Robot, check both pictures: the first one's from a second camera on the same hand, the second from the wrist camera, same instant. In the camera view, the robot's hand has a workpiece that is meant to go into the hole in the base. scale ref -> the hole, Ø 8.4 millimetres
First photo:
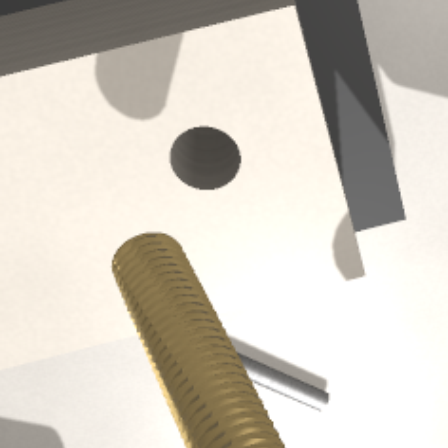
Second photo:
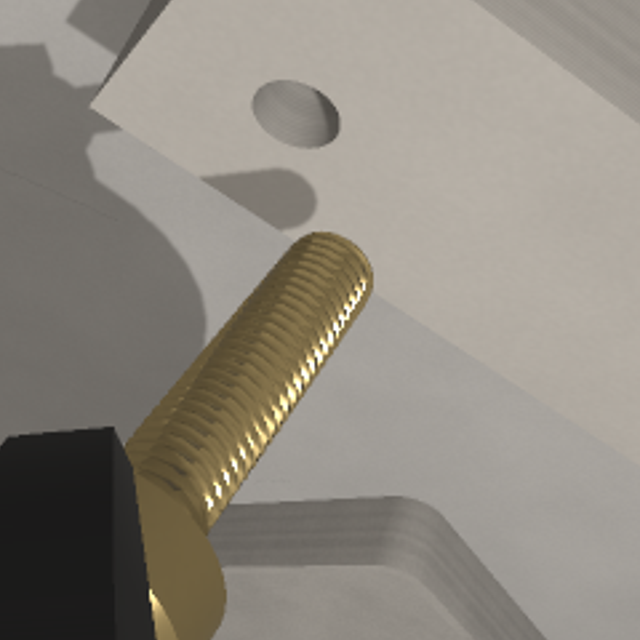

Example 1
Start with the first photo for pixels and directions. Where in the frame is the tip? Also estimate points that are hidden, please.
[147, 259]

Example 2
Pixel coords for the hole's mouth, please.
[205, 158]

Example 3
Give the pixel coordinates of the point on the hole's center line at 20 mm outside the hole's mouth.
[203, 240]

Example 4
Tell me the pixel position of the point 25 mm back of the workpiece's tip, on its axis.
[223, 422]

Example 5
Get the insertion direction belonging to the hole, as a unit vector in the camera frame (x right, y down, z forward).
[-0.18, -0.55, 0.82]

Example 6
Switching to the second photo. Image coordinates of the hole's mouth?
[296, 115]

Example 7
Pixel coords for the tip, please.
[331, 271]

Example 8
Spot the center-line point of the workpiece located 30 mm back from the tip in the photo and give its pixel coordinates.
[162, 493]

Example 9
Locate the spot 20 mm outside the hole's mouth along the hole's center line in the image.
[223, 281]

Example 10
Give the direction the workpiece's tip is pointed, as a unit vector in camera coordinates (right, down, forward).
[0.37, -0.44, 0.82]

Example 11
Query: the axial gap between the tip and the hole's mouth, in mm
15 mm

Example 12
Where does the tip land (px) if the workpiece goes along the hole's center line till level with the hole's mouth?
[378, 143]

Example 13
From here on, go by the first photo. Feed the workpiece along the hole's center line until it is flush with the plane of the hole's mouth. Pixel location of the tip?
[155, 195]

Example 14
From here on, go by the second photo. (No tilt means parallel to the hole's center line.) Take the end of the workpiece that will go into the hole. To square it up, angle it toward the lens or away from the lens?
Toward the lens

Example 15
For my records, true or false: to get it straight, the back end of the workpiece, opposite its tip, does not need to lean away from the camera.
False

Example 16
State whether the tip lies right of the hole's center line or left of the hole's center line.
right

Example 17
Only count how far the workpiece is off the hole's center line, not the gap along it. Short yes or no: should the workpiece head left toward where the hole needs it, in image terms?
Yes

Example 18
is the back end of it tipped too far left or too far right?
left

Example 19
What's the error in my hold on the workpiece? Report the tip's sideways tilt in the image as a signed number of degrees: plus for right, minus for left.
11°
